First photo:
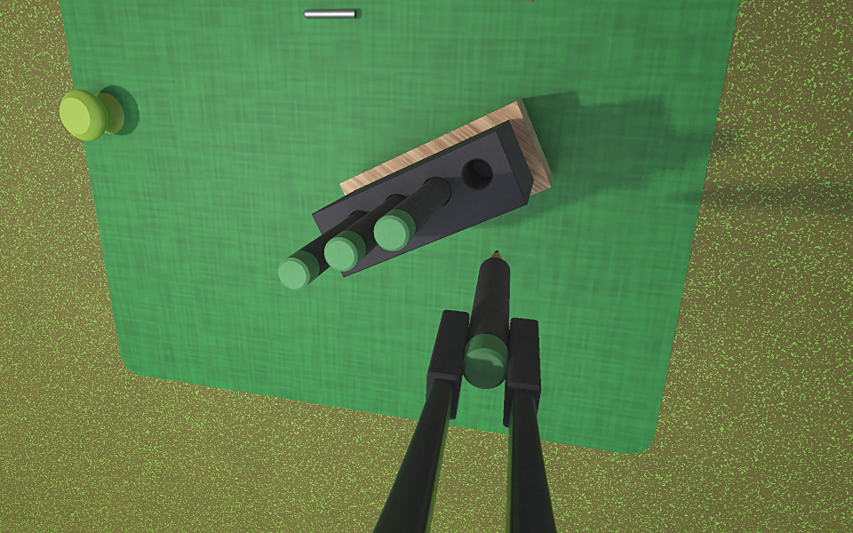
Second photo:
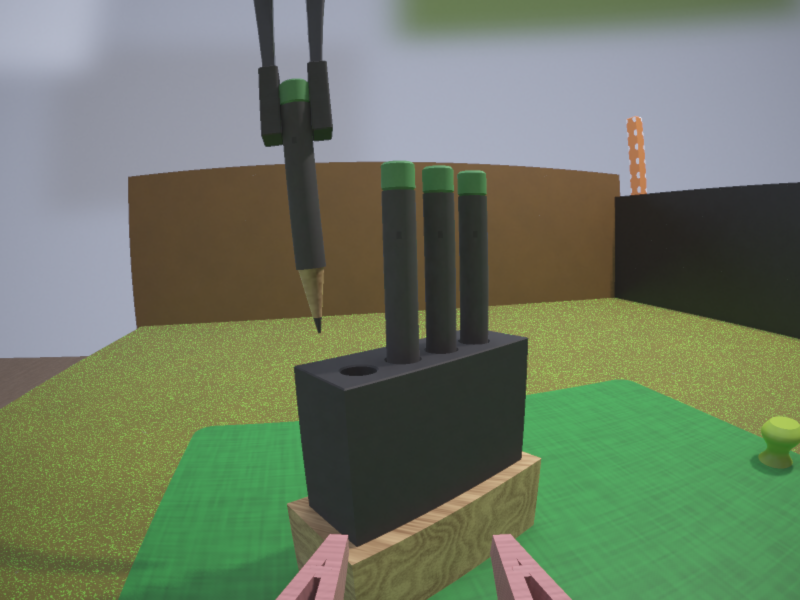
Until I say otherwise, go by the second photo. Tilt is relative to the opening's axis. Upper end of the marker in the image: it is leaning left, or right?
left
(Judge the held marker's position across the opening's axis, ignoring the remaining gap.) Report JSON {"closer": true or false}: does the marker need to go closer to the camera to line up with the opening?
{"closer": true}
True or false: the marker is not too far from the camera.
False
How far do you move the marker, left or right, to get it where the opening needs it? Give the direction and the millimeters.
14 mm right
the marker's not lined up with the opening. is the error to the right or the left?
to the left
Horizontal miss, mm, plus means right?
-14 mm
